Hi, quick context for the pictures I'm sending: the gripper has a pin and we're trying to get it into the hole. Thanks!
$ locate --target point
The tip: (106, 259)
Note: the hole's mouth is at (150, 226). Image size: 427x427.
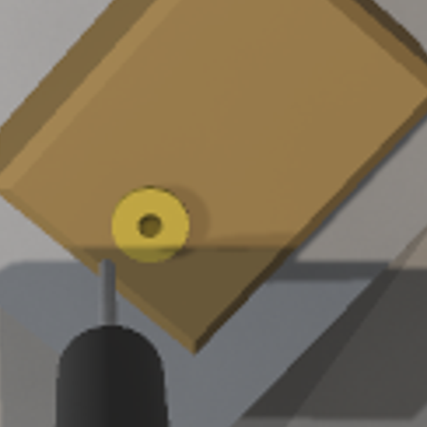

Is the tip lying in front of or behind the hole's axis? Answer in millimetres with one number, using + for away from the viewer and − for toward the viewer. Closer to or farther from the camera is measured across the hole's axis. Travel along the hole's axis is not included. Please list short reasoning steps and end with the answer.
Tip at (106, 259), hole at (150, 226)
Gap along the axis ≈ 2.7 mm
Pushed straight in, it lands at (106, 251)
Its miss has a component of 22.7 px away from the viewer
Scale that way ≈ 7.96 px/mm
Offset = 22.7 / 7.96 = 2.9 mm
=> 2.9
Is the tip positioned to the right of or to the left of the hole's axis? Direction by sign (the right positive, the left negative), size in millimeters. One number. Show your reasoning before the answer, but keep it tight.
Tip at (106, 259), hole at (150, 226)
Gap along the axis ≈ 2.7 mm
Pushed straight in, it lands at (106, 251)
Its miss has a component of 45.3 px to the left
Scale that way ≈ 8.41 px/mm
Offset = 45.3 / 8.41 = 5.4 mm
=> -5.4
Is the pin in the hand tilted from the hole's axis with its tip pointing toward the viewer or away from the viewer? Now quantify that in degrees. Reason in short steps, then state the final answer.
If it were straight, the pin would be seen about 19° from end-on
It's seen about 18° from end-on
Its back end leans 19 - 18 = 1° toward the viewer, so its tip points away from the viewer
=> 1° away
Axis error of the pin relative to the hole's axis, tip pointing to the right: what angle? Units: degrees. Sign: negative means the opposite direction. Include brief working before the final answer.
Tip at (106, 259)
30 mm back along its center line: (109, 350)
If it were straight, that would be at (110, 354)
The difference has a component of 0.1 px to the left
At about 9.66 px/mm, that's 0.1 / 9.66 = 0.0 mm
Its back end leans asin(0.0 / 30) = 0° that way
=> 0
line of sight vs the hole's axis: 18°
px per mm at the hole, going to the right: 8.4
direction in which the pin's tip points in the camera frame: [0.01, -0.29, 0.96]
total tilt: 1°
